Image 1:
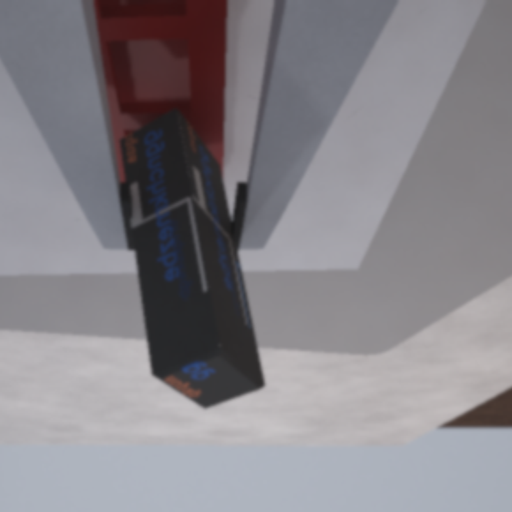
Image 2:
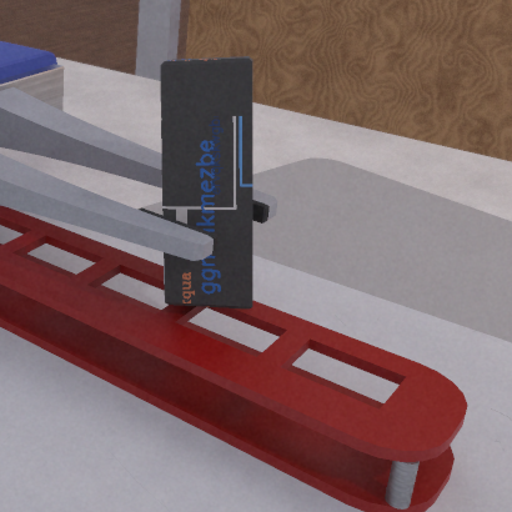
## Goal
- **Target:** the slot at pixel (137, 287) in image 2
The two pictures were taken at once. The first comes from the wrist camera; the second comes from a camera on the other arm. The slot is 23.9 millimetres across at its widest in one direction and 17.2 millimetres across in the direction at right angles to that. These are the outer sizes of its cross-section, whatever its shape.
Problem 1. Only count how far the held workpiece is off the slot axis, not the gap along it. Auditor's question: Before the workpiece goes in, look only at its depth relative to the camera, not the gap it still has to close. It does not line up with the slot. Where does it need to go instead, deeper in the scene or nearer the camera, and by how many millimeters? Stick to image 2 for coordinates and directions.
Deeper in the scene, 8.0 mm
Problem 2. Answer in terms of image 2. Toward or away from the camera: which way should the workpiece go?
Away from the camera
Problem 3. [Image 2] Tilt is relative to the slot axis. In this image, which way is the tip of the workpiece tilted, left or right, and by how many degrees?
Right, 5 degrees
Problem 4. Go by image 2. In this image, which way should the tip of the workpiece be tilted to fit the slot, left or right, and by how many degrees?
Left, 5 degrees
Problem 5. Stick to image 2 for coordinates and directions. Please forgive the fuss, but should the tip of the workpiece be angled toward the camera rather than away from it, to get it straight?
No
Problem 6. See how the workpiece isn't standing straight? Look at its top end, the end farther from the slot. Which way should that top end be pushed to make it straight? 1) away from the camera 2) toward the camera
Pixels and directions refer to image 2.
2
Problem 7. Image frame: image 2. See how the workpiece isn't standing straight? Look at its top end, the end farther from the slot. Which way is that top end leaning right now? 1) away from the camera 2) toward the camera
1
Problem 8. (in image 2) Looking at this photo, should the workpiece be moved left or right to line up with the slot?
It should be moved left.
